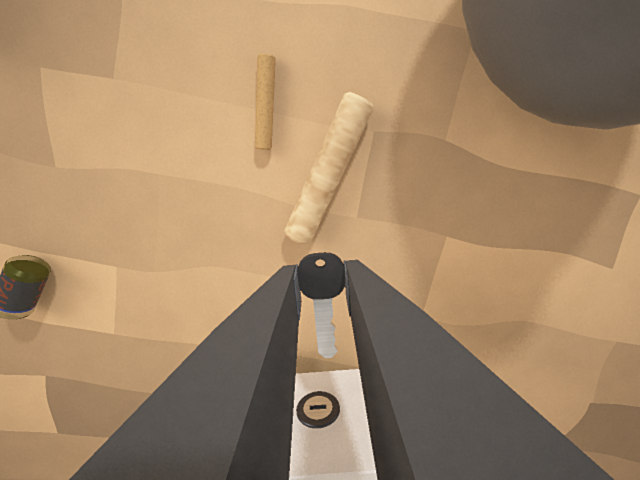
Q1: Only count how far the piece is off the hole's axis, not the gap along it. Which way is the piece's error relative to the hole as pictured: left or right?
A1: Right
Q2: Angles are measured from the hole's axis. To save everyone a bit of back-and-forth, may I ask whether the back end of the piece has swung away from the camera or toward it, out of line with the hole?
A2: Away
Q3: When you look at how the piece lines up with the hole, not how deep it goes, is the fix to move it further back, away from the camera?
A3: Yes
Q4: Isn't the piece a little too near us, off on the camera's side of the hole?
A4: Yes
